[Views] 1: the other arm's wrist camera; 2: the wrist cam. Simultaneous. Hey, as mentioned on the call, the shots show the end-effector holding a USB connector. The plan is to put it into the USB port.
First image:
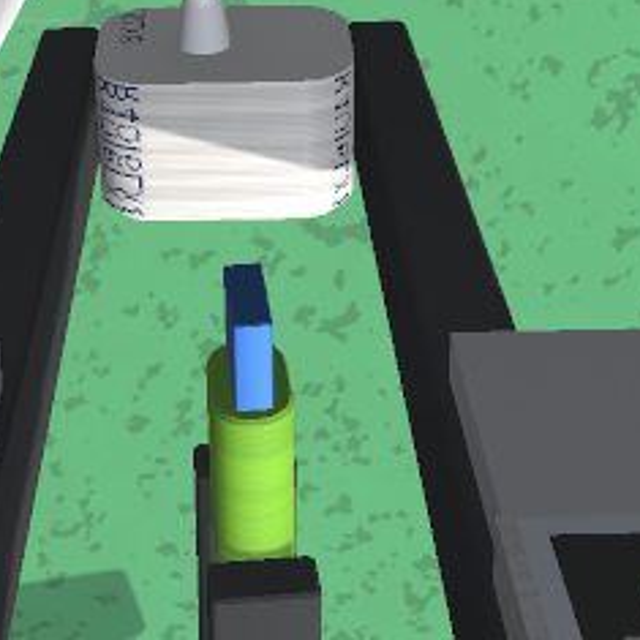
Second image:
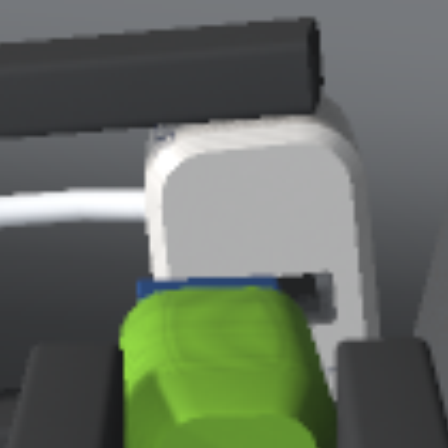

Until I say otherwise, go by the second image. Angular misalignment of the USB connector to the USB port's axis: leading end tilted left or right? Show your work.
Leading end at (207, 302)
30 mm back along its center line: (228, 413)
If it were straight, that would be at (213, 416)
The difference has a component of 14.9 px right
At about 13.39 px/mm, that's 14.9 / 13.39 = 1.1 mm
Its tail end leans asin(1.1 / 30) = 2° that way, so its leading end points left
Final answer: Left
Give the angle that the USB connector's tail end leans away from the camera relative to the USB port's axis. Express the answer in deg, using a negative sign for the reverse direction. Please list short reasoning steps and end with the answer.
If it were straight, the USB connector would be seen about 17° from end-on
It's seen about 16° from end-on
Its tail end leans 17 - 16 = 1° closer to the camera, so its leading end points farther from the camera
Final answer: -1
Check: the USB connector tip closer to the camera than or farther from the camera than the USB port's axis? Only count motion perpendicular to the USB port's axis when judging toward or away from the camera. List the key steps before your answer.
The second image: leading end at (207, 302), USB port at (266, 304)
The first image: leading end at (247, 292), USB port at (207, 181)
Let g be the gap along the axis, d the offset away from the second image's camera, and s the offset to the right in the second image
s ≈ -5.2 mm
In the second image it looks -0.9 mm out along the axis: 0.29 g + 0.96 d + 0.04 s = -0.9
In the first image it looks 12.8 mm out along the axis: 0.87 g - 0.01 d - 0.49 s = 12.8
Solving: g = 11.7 mm, d = -4.3 mm
Final answer: Closer
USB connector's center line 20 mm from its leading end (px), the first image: (250, 432)
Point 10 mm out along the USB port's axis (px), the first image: (209, 256)
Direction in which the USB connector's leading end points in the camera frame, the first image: [-0.03, -0.91, -0.42]
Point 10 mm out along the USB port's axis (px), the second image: (271, 336)
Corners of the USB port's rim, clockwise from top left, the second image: (196, 285), (332, 270), (337, 323), (201, 337)
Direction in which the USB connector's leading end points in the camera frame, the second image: [-0.05, -0.26, 0.96]
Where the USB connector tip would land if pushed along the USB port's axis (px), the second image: (205, 265)
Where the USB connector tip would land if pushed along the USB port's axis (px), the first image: (245, 203)
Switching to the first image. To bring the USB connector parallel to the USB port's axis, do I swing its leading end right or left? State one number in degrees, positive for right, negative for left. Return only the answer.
0
